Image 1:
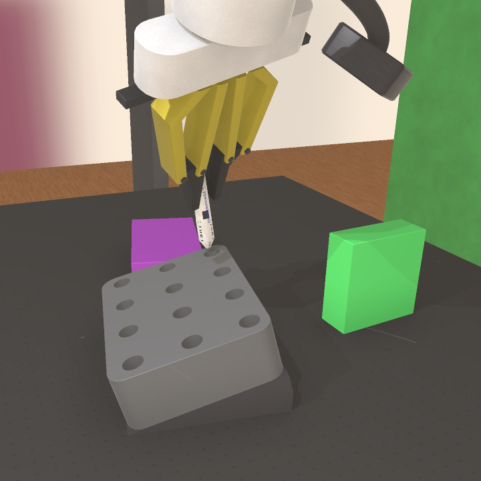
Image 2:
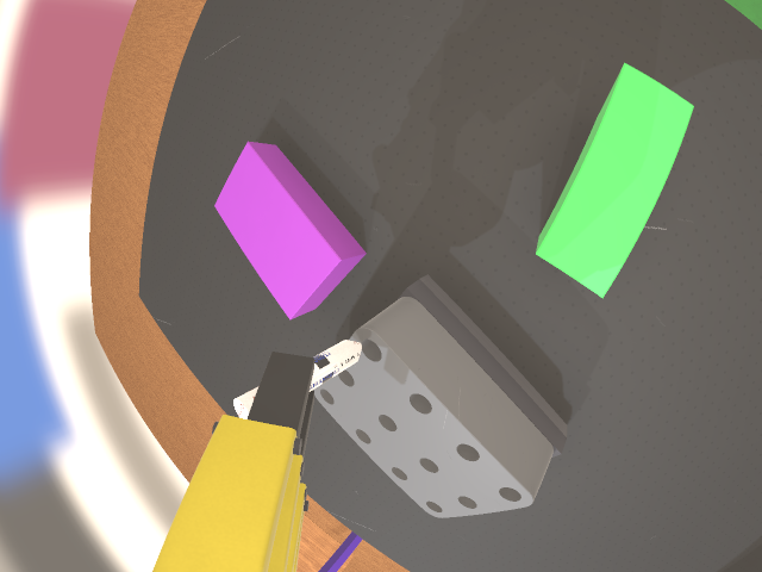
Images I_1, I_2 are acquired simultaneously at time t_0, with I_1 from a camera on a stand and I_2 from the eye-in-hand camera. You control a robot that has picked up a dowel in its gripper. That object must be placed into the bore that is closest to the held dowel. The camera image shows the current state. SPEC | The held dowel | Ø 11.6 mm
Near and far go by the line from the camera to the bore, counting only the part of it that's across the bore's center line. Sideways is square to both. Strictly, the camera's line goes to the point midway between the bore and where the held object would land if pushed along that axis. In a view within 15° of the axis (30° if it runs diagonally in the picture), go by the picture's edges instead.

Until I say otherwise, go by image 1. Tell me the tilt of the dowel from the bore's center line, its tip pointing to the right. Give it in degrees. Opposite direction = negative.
-7
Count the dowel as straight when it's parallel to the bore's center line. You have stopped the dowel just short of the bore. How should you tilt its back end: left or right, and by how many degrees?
Left, 7°
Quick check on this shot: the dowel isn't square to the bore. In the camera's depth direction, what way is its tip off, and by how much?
Toward the camera, 4°
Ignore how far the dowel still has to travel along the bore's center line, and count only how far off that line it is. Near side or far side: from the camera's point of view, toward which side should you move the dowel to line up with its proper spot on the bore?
Near side
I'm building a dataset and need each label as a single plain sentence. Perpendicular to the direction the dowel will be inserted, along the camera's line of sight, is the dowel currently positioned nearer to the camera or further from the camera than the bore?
It is positioned further from the camera.
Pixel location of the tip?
x=208, y=247
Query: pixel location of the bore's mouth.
x=211, y=252
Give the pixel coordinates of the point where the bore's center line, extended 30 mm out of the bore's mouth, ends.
x=201, y=216
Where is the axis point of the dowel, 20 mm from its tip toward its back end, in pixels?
x=204, y=222
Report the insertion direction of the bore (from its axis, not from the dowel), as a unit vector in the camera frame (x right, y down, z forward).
[0.23, 0.88, 0.41]
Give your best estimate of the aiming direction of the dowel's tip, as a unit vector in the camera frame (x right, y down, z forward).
[0.13, 0.94, 0.33]
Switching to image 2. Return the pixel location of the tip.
x=359, y=345
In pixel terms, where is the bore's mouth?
x=371, y=350
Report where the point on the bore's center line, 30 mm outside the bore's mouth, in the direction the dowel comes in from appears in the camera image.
x=326, y=386
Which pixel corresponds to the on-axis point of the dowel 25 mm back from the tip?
x=321, y=368
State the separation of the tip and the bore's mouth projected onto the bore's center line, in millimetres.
2
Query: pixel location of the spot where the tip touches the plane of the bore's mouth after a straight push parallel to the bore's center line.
x=362, y=343
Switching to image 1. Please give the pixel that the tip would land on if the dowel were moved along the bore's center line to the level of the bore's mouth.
x=208, y=250
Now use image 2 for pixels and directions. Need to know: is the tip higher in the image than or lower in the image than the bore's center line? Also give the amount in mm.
5 mm higher
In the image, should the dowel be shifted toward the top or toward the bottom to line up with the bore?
Toward the bottom
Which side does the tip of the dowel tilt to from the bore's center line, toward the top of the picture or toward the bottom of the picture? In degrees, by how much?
4° down
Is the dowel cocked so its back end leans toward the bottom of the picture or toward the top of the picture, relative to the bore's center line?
up
